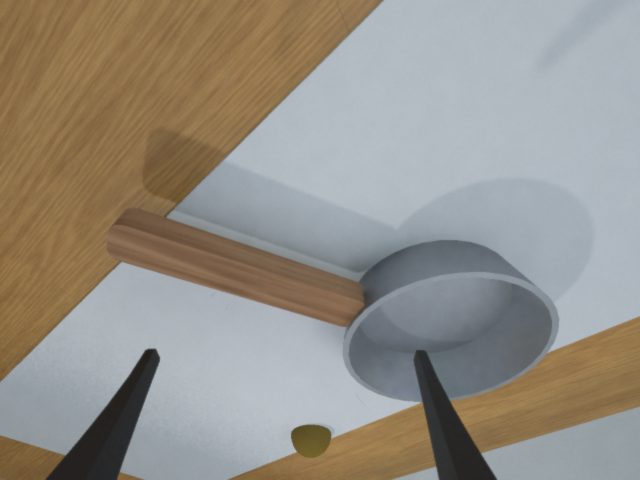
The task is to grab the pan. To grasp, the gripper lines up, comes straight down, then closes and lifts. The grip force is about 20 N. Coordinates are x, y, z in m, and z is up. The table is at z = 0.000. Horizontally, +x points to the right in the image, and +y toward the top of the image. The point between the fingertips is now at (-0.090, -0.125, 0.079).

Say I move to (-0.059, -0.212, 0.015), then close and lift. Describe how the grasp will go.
It swings in the fingers, since they grip too far from its center of mass.
